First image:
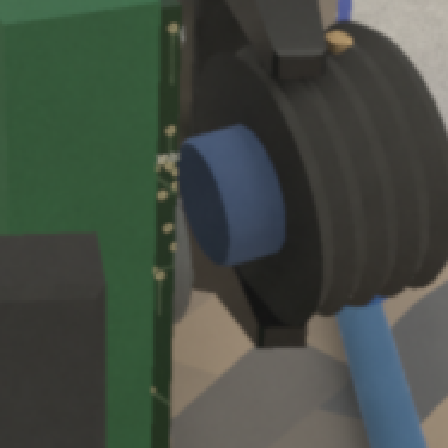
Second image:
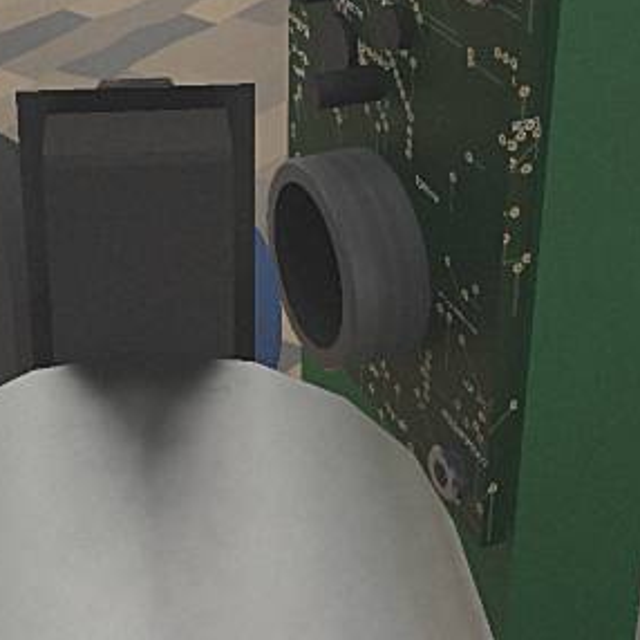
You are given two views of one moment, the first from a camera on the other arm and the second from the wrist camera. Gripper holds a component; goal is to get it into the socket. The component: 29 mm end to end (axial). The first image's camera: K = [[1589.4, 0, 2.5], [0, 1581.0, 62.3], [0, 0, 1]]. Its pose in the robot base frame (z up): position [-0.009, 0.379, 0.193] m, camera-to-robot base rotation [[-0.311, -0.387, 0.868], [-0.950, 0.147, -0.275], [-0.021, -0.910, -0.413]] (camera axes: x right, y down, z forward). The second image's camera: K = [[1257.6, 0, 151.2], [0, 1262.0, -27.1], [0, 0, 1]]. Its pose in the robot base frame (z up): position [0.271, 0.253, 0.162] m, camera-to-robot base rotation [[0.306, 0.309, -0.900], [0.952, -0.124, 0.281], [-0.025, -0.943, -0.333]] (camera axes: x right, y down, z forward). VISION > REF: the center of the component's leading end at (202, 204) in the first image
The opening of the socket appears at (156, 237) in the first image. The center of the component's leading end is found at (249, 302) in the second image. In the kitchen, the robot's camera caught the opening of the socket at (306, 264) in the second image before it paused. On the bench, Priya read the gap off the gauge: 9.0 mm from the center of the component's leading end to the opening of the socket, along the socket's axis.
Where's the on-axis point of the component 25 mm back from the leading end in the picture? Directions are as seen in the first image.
(365, 157)
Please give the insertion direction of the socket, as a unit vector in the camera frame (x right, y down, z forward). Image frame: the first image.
[-0.95, 0.15, -0.27]
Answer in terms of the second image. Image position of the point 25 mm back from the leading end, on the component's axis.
(18, 326)
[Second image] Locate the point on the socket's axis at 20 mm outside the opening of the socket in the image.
(136, 299)
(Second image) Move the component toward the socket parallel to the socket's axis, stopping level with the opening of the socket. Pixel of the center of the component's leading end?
(326, 285)
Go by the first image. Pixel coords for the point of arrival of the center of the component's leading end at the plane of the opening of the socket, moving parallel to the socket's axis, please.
(141, 215)
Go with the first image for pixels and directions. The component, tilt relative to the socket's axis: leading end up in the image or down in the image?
Down
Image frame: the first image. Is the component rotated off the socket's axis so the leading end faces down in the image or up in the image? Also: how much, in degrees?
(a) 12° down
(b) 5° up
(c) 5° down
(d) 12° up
c
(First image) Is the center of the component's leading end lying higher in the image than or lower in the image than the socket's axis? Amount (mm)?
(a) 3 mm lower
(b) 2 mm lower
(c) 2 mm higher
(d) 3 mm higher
d
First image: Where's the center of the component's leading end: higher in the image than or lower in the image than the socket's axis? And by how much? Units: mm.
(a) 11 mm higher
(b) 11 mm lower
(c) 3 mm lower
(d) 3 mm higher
d
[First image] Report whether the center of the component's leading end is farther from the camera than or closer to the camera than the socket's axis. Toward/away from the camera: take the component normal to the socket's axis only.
Farther
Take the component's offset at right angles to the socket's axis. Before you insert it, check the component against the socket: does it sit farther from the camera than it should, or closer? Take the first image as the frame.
Farther
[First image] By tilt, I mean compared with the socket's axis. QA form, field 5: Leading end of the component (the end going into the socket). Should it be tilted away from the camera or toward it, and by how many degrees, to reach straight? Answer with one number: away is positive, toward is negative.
-4°
